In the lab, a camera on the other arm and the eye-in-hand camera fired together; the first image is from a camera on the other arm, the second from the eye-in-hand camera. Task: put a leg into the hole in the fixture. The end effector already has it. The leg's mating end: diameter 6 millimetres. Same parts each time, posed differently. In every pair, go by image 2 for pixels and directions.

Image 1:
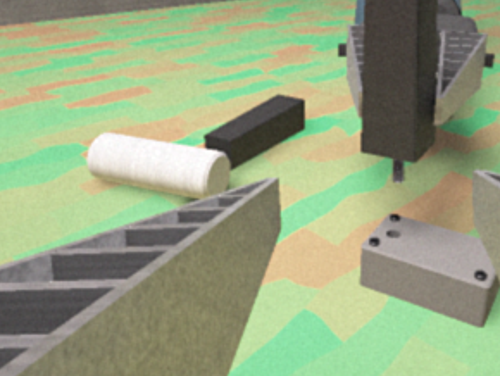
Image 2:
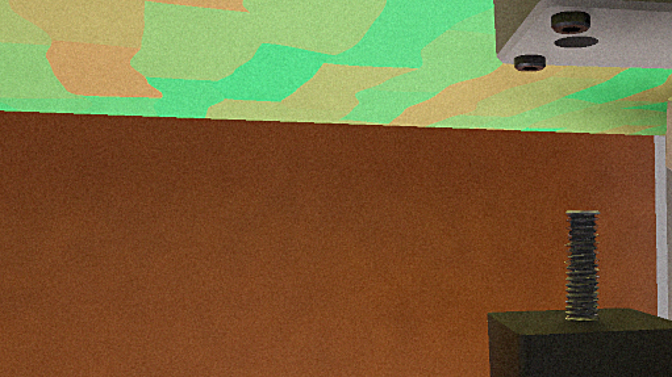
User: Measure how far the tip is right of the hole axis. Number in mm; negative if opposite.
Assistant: 0.1

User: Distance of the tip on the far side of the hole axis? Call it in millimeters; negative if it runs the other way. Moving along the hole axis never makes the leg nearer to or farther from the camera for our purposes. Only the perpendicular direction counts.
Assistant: -4.7
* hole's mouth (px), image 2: (576, 42)

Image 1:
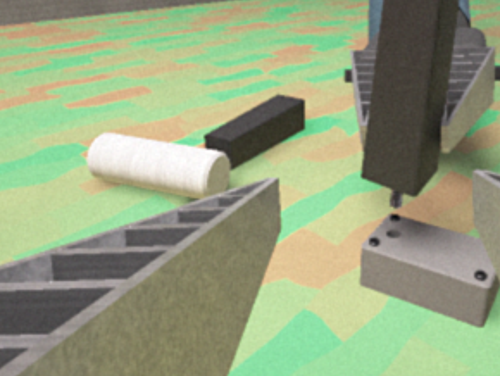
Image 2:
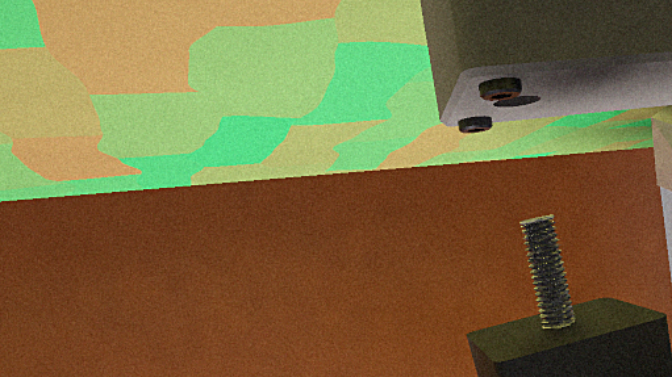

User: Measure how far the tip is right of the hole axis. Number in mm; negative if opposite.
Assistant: 0.3

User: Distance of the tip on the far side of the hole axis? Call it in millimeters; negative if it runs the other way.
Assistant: 2.5
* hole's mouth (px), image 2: (517, 101)

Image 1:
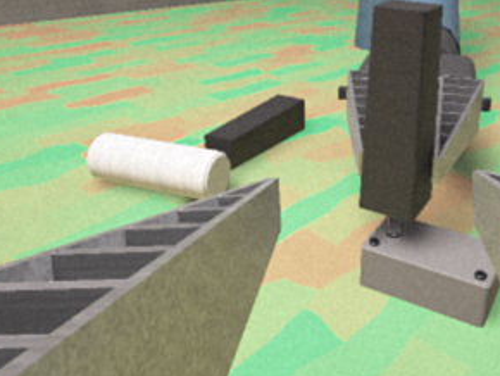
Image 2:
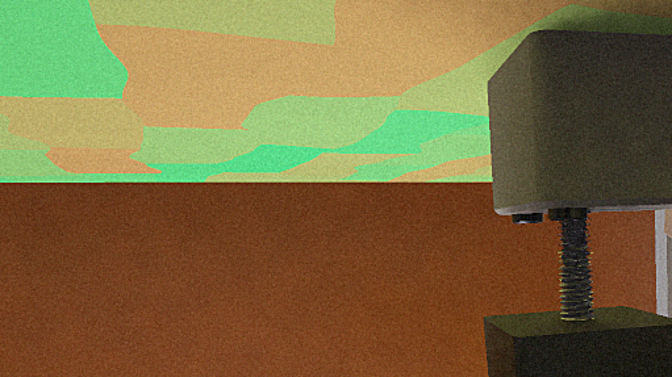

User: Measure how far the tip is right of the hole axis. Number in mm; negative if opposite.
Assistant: 0.0

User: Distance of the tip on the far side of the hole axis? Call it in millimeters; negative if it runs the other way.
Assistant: -0.5
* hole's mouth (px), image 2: (573, 210)
